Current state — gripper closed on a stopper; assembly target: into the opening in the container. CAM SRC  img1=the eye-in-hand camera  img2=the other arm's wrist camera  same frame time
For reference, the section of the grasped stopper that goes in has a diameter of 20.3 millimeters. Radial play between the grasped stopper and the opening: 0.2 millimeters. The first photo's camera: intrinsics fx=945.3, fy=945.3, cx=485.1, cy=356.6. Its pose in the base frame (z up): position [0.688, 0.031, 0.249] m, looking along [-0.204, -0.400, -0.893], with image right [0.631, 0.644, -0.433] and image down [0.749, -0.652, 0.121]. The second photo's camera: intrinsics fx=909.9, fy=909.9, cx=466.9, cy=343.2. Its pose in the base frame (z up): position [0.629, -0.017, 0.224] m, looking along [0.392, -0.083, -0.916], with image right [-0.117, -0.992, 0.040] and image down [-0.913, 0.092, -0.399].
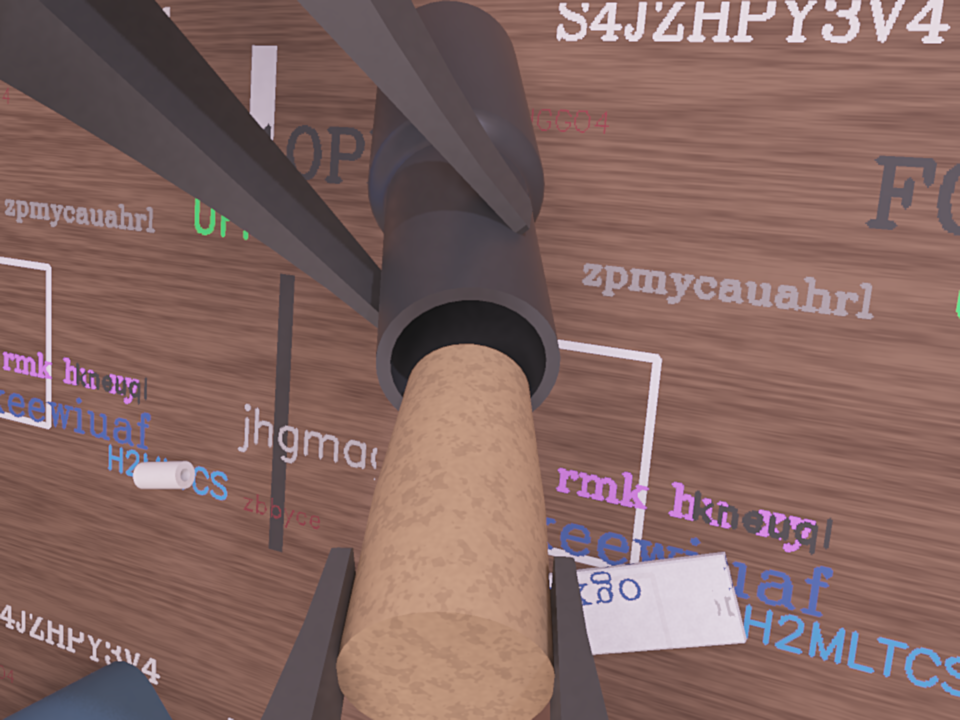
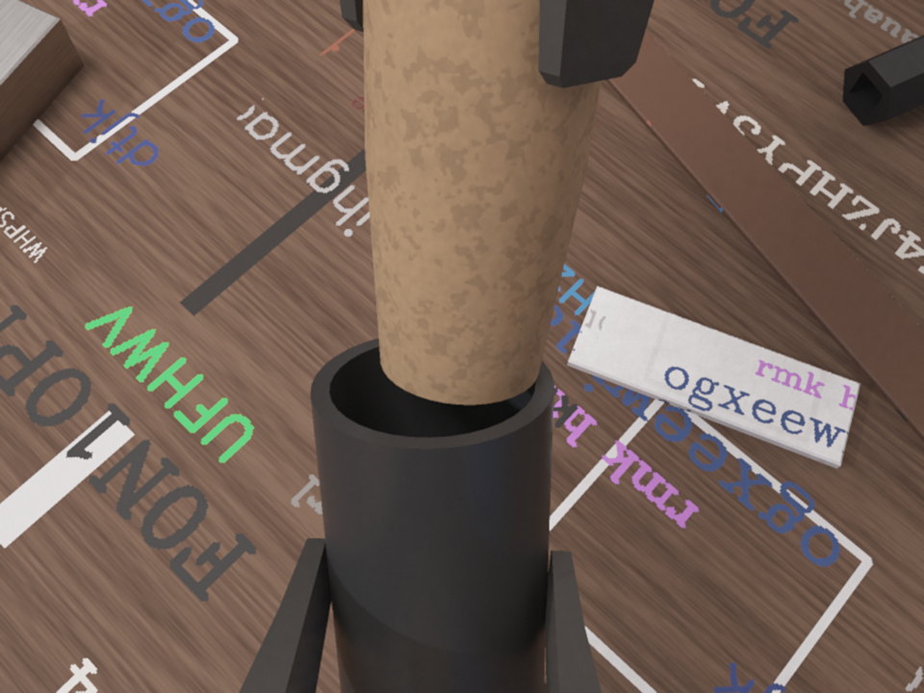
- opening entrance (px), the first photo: (468, 365)
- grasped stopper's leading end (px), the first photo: (468, 392)
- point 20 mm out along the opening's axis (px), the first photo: (475, 469)
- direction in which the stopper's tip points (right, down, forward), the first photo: [0.04, -0.62, 0.79]
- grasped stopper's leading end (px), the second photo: (460, 361)
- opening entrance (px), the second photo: (432, 382)
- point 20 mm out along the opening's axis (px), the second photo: (426, 189)
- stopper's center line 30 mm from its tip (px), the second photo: (483, 64)
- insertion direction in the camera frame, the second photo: [0.01, 0.90, 0.44]
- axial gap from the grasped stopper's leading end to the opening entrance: 1 mm
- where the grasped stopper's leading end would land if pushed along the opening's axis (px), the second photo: (460, 369)
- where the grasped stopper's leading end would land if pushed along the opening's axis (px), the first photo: (468, 388)
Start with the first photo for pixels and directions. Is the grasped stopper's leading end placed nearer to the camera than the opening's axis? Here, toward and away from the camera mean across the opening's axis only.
no
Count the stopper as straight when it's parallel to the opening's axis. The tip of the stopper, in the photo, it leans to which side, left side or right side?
right
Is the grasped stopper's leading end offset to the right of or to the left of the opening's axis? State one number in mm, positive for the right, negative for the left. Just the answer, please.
0
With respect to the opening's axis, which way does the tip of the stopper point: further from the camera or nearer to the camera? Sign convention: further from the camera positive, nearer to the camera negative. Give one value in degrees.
-1.1
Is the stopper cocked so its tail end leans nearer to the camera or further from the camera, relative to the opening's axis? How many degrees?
further, 1.1°
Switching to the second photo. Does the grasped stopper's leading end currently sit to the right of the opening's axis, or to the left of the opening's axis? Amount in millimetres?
right, 3 mm
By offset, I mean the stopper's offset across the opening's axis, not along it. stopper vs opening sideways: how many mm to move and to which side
3 mm, left
